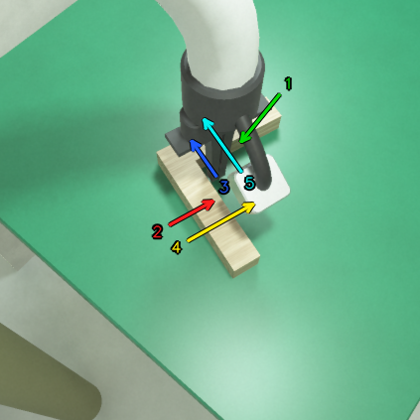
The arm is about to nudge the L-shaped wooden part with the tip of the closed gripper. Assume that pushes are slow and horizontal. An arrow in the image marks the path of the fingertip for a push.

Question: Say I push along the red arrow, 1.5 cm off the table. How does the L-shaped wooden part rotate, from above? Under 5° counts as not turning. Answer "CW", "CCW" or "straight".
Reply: CCW

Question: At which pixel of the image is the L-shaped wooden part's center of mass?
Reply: (217, 174)

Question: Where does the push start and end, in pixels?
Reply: From (170, 224) to (212, 201)
